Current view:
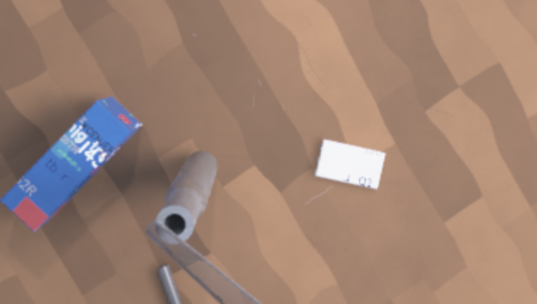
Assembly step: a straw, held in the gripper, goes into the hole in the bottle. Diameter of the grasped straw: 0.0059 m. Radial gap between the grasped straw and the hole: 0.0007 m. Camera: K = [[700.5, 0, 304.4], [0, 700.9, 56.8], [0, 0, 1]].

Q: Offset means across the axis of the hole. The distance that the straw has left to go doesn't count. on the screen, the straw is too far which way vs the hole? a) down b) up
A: a
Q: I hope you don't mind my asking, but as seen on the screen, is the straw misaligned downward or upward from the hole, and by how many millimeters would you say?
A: Downward, 1 mm
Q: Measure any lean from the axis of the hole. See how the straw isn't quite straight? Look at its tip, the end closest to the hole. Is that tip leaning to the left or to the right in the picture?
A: Left
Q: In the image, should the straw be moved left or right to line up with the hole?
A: Right
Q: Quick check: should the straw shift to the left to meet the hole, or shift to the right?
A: It should shift to the right.
